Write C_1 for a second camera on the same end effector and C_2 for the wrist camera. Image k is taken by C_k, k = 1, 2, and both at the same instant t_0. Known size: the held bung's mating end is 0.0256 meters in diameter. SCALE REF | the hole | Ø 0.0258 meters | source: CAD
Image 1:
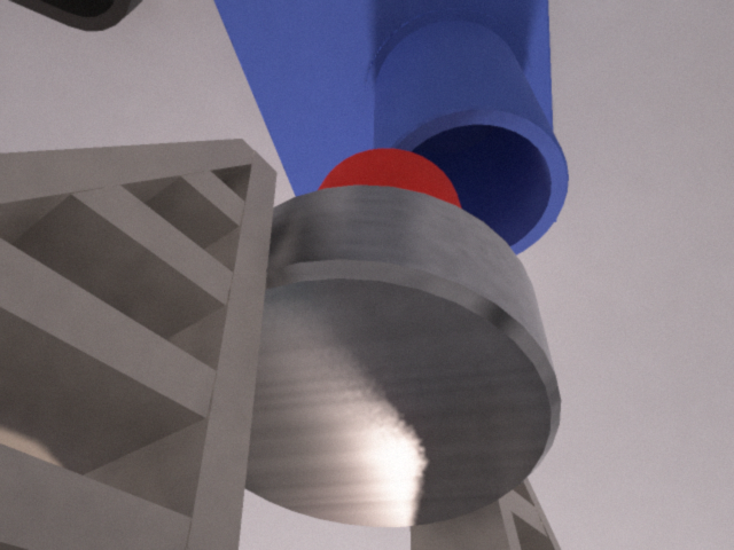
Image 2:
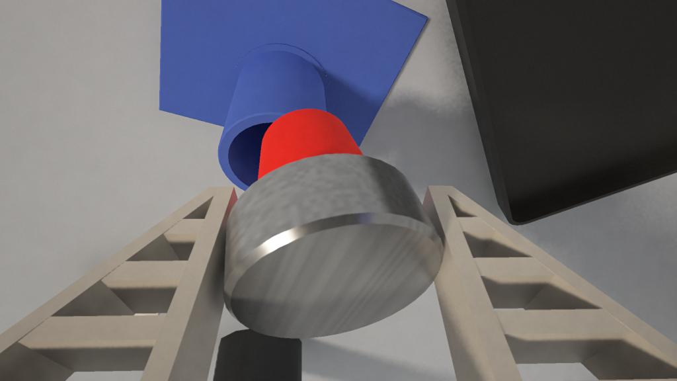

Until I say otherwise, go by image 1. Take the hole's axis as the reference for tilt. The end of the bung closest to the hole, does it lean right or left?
It leans right.

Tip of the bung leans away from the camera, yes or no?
Yes

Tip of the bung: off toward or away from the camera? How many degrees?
Away, 7°

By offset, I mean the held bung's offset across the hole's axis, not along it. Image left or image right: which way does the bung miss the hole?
Image left

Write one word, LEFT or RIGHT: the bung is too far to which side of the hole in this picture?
LEFT

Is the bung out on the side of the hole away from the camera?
No

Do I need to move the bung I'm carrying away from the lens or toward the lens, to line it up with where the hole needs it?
I need to move it away from the lens.

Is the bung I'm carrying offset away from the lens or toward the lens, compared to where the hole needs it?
It's offset toward the lens.
